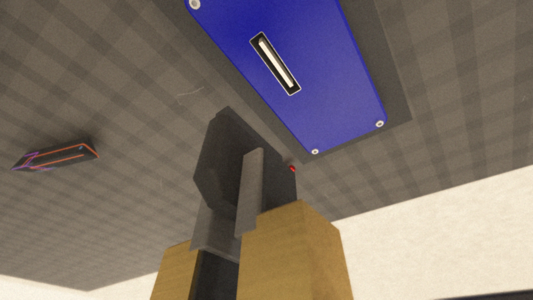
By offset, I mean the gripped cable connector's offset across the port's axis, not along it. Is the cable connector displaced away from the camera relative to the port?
Yes
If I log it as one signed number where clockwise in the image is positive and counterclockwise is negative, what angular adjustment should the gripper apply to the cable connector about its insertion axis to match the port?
2.1°
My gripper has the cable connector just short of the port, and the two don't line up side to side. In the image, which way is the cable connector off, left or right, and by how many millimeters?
Left, 10.2 mm
